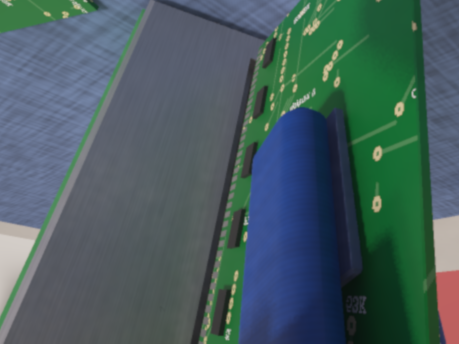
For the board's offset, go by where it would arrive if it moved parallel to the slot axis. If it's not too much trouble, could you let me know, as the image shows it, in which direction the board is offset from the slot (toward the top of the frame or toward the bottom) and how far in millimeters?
Toward the bottom of the frame, 2 mm
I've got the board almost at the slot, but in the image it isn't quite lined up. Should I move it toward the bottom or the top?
top
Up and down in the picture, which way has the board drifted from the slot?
Down
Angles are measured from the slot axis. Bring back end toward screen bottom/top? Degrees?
Toward screen top, 6°
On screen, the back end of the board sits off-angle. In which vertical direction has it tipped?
Down
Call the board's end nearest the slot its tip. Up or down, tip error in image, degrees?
Up 6°
